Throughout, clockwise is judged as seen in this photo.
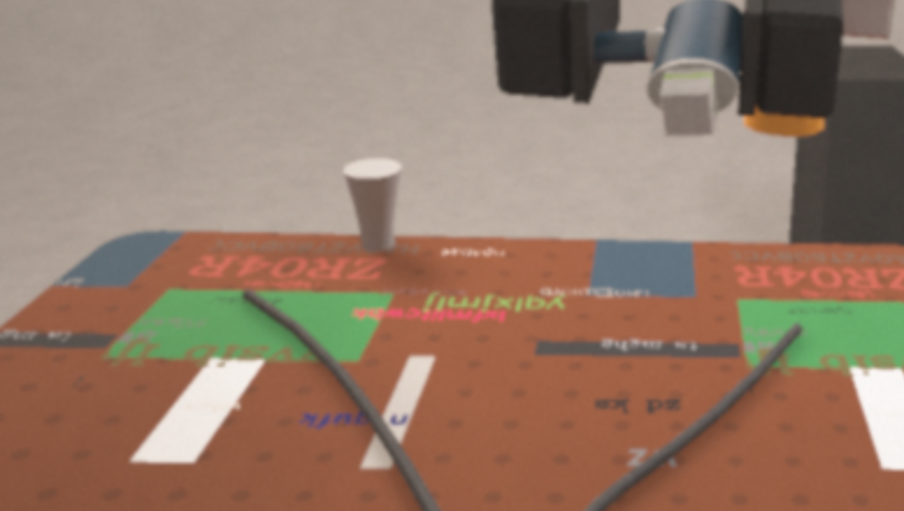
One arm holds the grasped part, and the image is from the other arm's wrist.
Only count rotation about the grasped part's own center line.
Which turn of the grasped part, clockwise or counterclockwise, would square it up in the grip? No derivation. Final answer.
Clockwise
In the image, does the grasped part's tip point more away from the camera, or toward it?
Toward
